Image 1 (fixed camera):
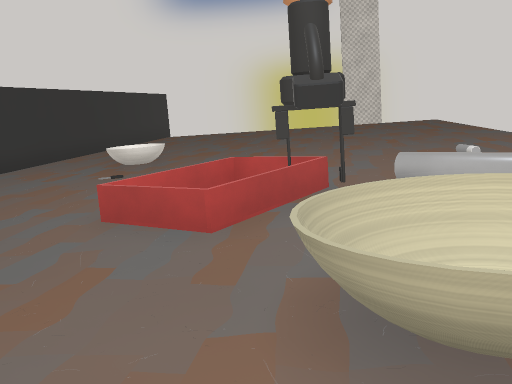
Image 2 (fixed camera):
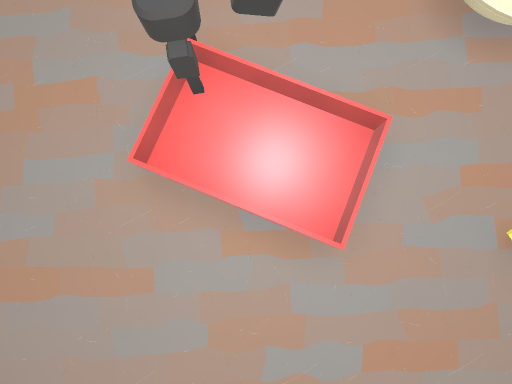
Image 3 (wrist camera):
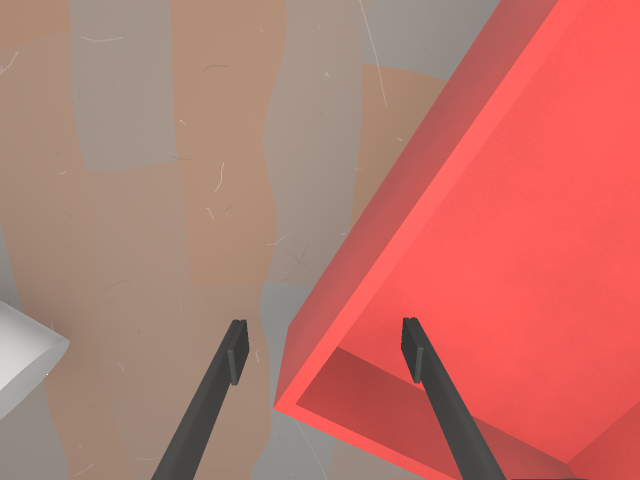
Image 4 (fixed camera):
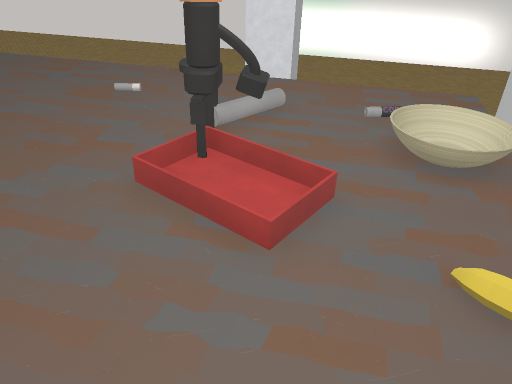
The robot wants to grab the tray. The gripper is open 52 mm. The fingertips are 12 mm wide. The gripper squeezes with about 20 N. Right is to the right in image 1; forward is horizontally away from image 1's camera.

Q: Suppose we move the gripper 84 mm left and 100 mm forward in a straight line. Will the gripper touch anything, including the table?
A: Yes
